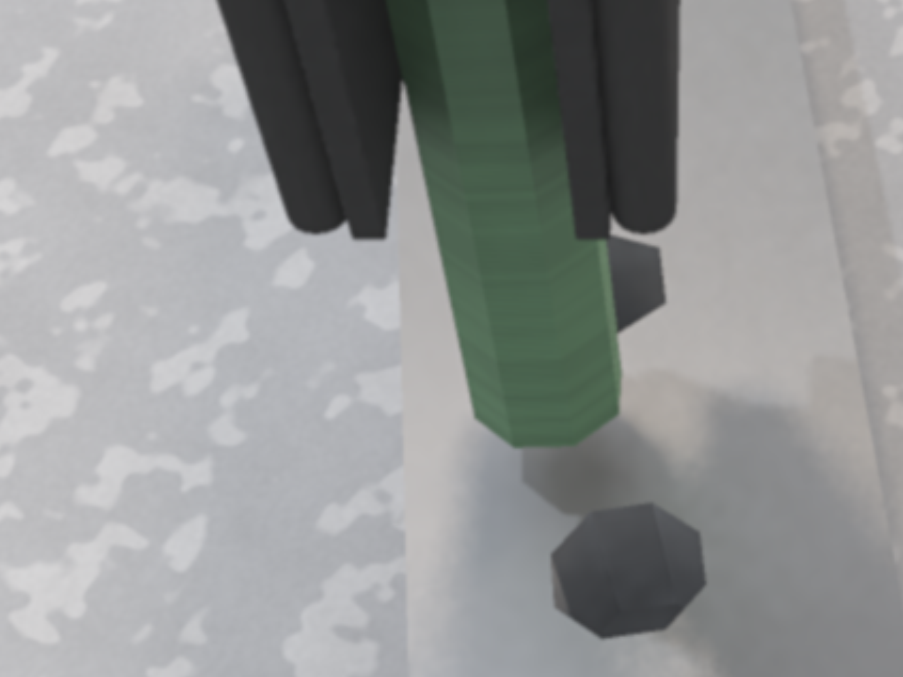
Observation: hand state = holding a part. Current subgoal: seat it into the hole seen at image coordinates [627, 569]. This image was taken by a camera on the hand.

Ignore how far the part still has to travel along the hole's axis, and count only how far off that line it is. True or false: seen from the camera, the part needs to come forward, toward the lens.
True
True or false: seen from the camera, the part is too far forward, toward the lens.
False
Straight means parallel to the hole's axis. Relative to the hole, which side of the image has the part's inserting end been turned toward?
Left
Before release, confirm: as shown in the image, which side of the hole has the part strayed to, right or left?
Left
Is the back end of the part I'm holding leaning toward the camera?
No.
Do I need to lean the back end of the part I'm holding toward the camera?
Yes.
